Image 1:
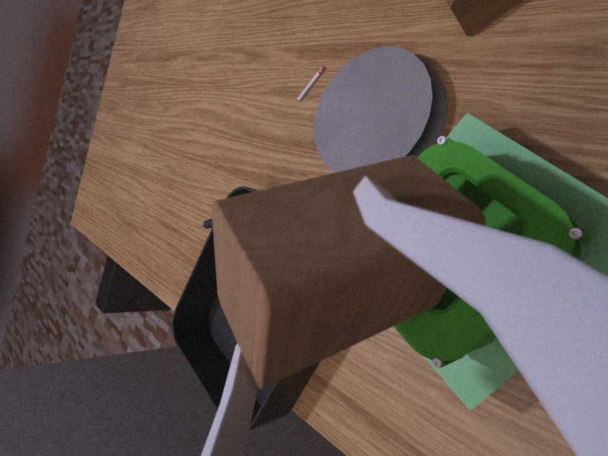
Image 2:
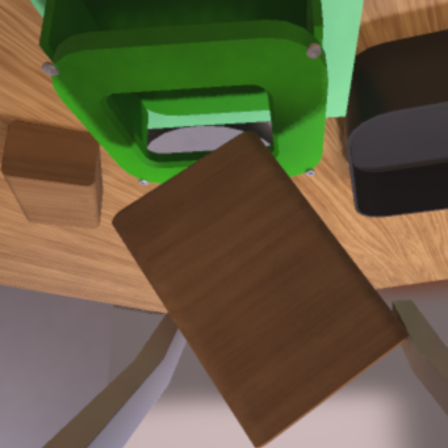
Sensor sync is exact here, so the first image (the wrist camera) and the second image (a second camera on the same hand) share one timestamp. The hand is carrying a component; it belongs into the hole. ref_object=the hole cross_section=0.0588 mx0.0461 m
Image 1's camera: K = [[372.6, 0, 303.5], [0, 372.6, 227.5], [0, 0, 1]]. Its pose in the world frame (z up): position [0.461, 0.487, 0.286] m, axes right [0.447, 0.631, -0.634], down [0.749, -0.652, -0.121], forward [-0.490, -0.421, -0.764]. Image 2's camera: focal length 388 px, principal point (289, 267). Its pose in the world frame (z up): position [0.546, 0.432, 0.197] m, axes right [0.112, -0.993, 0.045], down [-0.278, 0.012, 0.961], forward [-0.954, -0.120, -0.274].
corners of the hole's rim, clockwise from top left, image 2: (99, 98), (266, 87), (275, 159), (149, 166)
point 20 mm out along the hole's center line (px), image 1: (428, 236)
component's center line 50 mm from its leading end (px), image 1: (325, 268)
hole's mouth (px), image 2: (199, 133)
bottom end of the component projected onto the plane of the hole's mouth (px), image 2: (199, 133)

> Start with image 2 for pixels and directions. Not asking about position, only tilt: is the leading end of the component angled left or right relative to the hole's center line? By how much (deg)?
left, 32°

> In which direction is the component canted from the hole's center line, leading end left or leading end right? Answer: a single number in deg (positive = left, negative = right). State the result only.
32
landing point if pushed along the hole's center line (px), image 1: (444, 239)
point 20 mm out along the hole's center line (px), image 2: (198, 177)
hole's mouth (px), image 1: (443, 240)

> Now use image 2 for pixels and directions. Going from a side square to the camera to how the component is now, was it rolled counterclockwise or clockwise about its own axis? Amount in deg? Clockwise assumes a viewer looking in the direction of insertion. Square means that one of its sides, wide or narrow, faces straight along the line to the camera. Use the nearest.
clockwise, 1°
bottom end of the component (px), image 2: (197, 196)
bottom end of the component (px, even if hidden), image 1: (421, 233)
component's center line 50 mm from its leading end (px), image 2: (271, 301)
